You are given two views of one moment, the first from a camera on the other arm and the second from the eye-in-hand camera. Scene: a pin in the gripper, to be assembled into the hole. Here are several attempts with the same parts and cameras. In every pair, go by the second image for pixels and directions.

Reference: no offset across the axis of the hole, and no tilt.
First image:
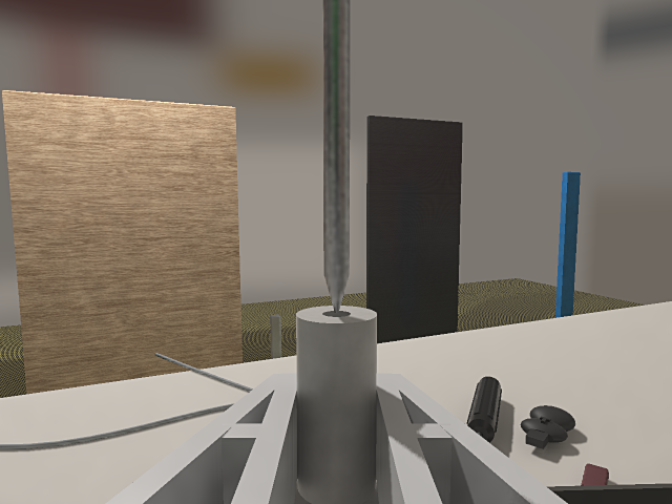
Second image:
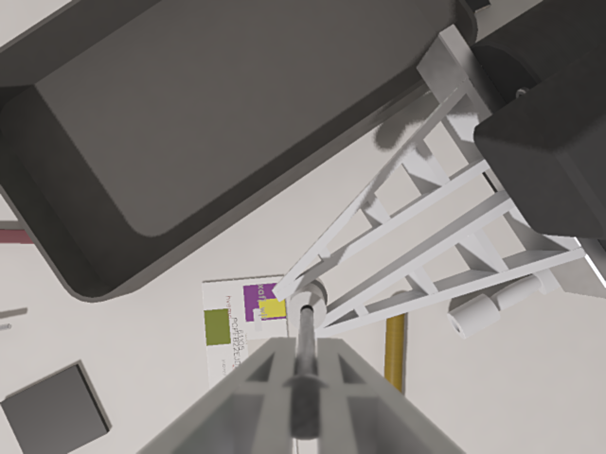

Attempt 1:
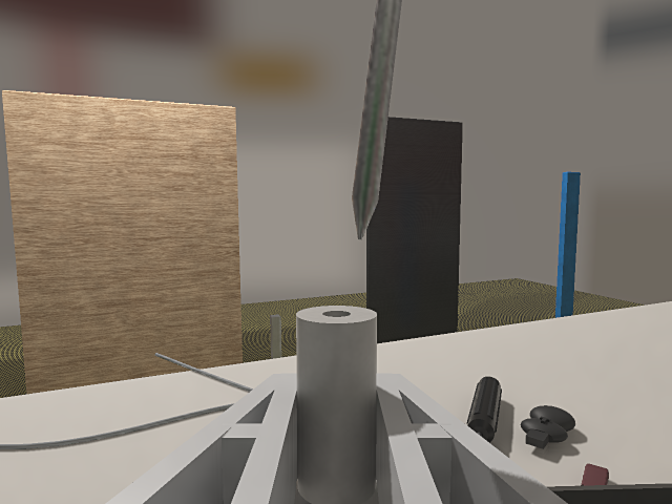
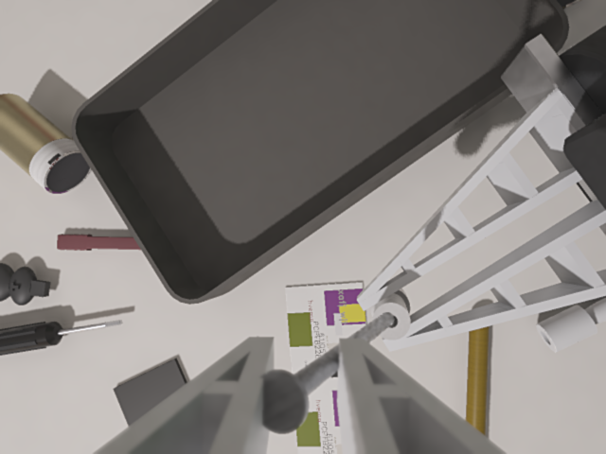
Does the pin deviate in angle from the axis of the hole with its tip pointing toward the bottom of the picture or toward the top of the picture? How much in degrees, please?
0°
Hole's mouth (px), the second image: (391, 321)

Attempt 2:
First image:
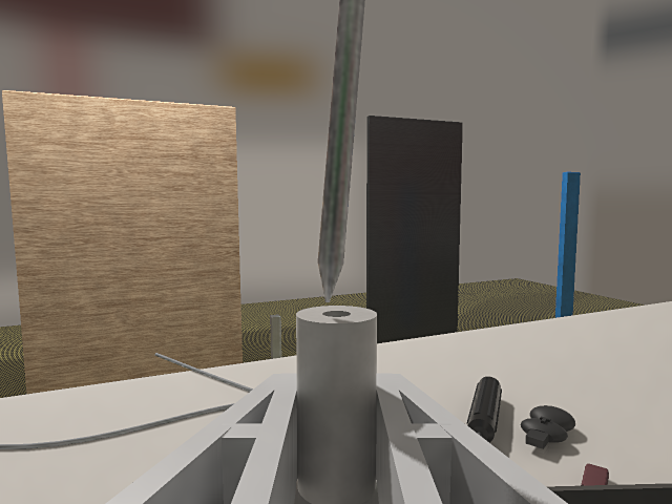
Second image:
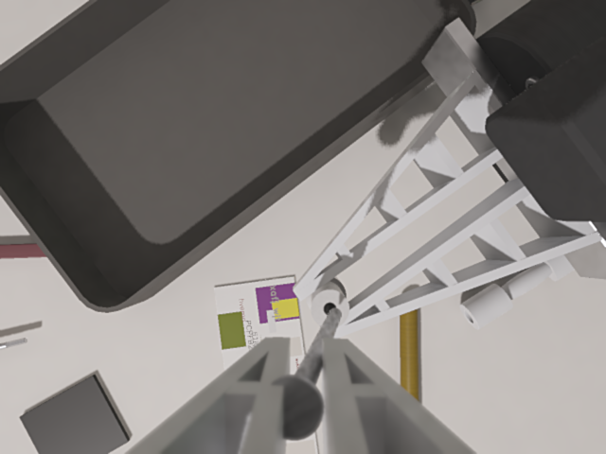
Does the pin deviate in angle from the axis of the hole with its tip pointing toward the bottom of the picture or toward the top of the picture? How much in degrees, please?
0°
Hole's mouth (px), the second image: (330, 309)

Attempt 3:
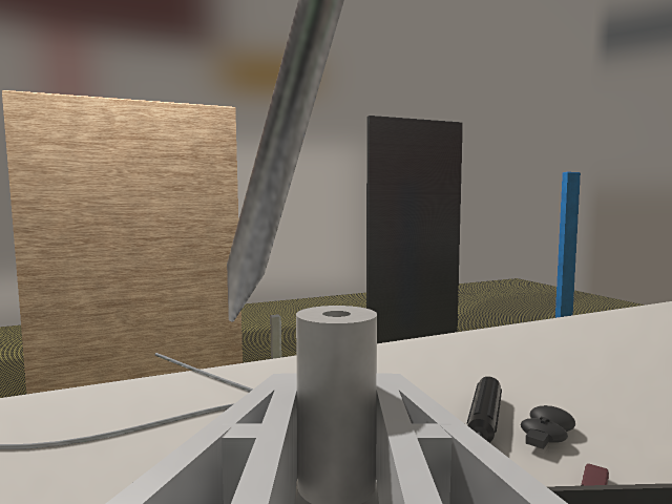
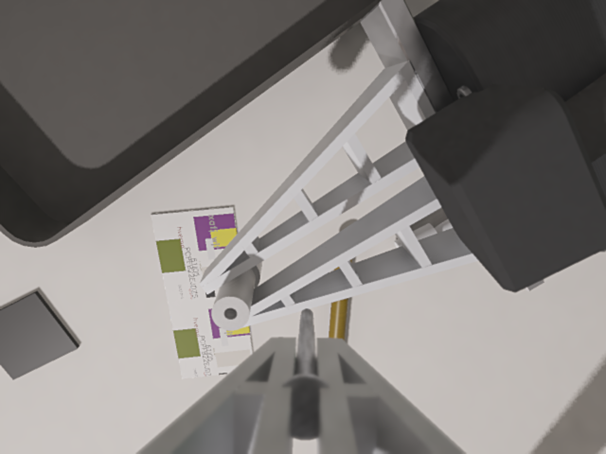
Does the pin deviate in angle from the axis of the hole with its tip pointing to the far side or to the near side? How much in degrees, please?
Far side, 19°
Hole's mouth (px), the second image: (230, 313)
